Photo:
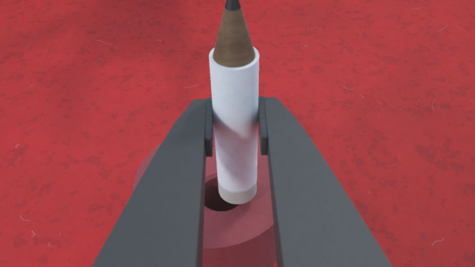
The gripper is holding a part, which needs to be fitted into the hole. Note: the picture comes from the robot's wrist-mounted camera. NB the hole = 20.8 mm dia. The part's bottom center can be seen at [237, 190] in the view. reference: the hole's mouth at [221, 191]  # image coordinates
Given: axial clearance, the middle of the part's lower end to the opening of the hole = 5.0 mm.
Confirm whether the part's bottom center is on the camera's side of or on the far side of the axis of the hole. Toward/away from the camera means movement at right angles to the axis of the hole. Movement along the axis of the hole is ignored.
camera's side
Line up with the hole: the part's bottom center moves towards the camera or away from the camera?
away
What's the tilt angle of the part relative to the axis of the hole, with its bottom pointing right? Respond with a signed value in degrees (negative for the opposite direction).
0
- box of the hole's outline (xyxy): [199, 174, 243, 209]
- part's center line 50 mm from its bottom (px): [235, 105]
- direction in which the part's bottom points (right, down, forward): [0.02, 0.73, 0.69]
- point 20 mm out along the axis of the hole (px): [219, 162]
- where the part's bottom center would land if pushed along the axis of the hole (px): [237, 197]
